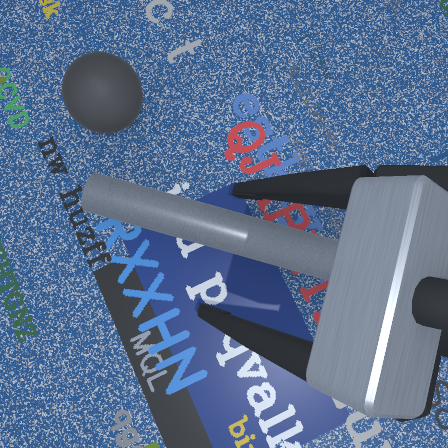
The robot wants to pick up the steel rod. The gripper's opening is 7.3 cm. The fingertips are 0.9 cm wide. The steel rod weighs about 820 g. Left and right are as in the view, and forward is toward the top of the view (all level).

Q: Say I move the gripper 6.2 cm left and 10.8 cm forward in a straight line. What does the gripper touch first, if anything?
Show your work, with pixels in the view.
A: Path of the gripper's tip: [219, 248] to [130, 93]
Height above the table: 1.2 cm to 1.2 cm
After 5.2 cm, a finger hits the steel rod at [175, 236].
Answer: The steel rod
